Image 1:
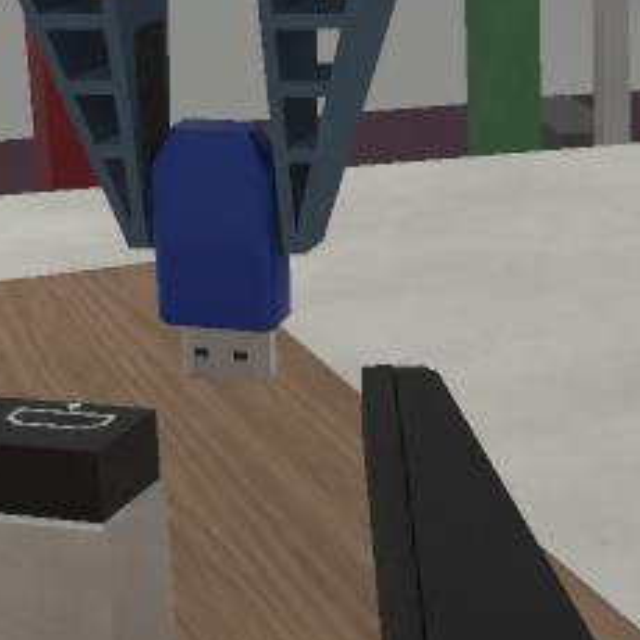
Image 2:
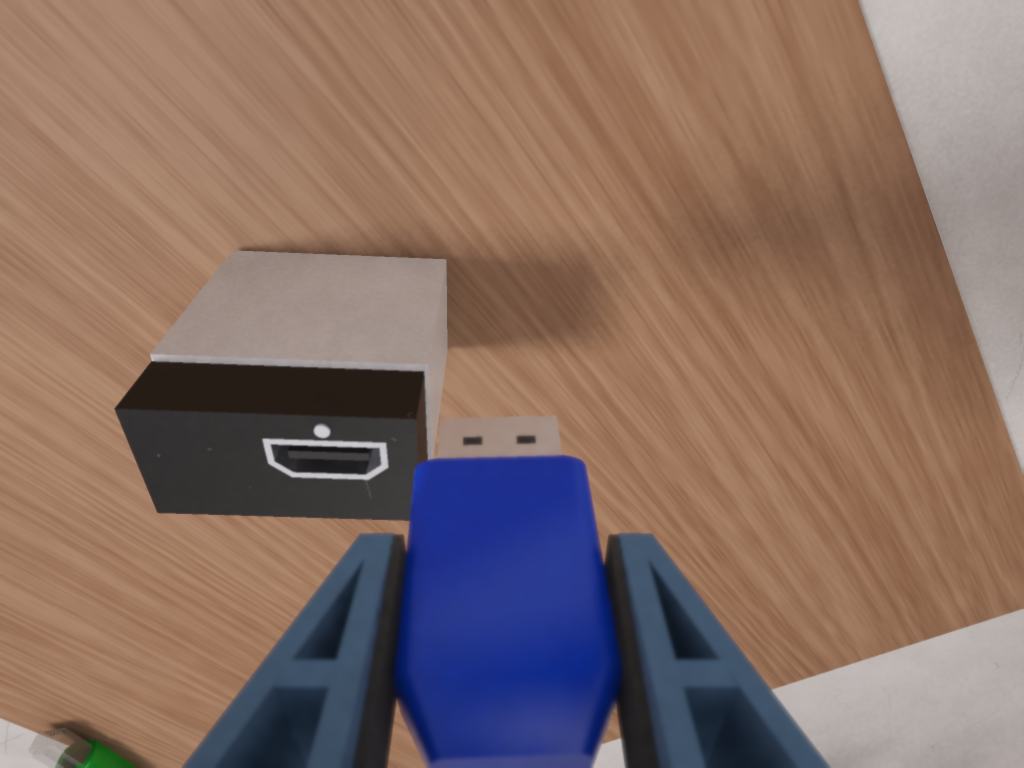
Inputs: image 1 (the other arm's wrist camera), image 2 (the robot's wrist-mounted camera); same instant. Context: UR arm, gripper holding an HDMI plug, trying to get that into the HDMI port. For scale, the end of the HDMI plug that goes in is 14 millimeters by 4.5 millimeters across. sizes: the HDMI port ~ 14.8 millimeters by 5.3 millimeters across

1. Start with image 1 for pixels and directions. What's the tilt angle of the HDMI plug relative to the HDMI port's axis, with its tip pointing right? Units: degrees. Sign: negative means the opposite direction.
-1

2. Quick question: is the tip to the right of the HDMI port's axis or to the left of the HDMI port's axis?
right

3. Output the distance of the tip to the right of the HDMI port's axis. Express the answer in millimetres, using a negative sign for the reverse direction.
+25.7

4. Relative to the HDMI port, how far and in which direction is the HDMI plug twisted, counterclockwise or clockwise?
It's twisted 3° counterclockwise.

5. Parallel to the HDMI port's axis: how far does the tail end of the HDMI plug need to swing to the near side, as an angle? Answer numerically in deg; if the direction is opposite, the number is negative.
-3

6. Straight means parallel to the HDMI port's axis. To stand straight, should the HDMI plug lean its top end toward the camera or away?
away
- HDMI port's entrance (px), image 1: [57, 419]
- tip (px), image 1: [227, 376]
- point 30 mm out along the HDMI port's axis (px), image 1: [41, 223]
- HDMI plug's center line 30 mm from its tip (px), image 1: [219, 181]
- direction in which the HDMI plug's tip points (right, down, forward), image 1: [0.03, 0.94, 0.34]
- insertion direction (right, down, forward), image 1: [0.05, 0.96, 0.29]
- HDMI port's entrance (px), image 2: [327, 459]
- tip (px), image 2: [498, 429]
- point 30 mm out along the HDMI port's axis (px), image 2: [261, 664]
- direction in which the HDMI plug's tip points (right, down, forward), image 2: [-0.04, -0.64, 0.77]
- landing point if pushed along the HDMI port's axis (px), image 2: [498, 404]
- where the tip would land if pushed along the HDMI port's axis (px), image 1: [229, 407]

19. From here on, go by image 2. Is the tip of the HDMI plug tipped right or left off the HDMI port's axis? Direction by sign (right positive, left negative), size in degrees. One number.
-3

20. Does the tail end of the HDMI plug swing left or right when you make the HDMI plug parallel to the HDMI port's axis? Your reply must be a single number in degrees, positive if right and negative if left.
-3
